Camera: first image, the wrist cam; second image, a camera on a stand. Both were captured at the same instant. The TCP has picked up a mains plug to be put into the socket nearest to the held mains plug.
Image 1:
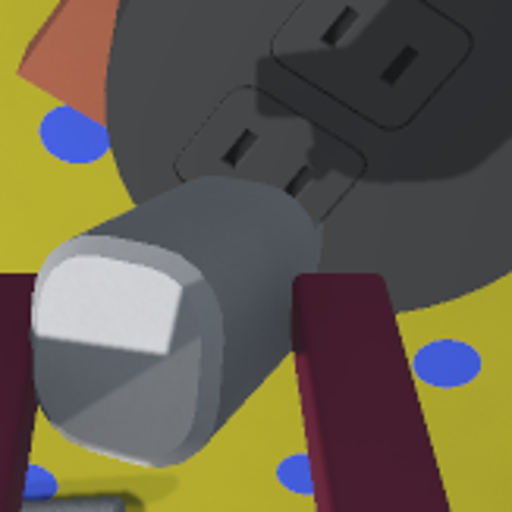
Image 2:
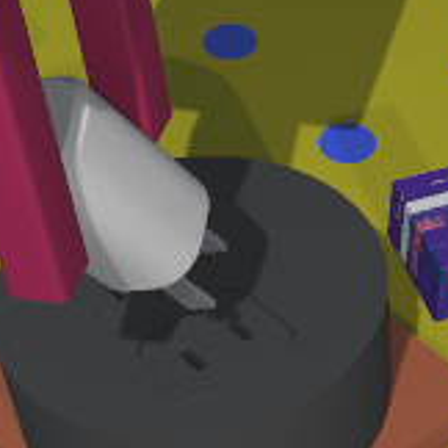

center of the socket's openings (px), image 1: (270, 166)
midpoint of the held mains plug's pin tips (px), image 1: (280, 232)
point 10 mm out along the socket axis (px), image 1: (273, 199)
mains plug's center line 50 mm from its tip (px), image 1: (152, 327)
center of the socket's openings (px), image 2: (216, 342)
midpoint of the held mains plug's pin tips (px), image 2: (209, 277)
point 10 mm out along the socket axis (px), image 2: (211, 309)
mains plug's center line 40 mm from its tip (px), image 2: (92, 187)
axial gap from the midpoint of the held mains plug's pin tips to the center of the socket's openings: 1.9 cm
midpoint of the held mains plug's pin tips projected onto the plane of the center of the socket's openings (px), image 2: (219, 340)
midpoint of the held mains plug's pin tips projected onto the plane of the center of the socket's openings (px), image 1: (273, 168)

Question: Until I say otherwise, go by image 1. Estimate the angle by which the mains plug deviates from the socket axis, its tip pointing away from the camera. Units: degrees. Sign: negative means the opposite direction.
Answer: 24

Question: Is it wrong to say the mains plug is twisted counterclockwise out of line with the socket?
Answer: No

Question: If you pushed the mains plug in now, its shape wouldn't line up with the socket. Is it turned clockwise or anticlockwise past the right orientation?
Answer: It's turned anticlockwise past it.

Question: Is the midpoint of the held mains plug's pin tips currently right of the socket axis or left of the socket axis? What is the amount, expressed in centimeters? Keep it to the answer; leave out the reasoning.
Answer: right, 0.1 cm

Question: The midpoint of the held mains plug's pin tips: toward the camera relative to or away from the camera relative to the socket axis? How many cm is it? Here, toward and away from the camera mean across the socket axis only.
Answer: 0.0 cm

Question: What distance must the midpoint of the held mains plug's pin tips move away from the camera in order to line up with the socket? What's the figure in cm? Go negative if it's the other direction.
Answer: 0.0

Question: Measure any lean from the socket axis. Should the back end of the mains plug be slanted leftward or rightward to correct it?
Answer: It should be slanted rightward.

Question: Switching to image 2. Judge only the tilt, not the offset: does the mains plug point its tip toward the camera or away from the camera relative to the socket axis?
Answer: away
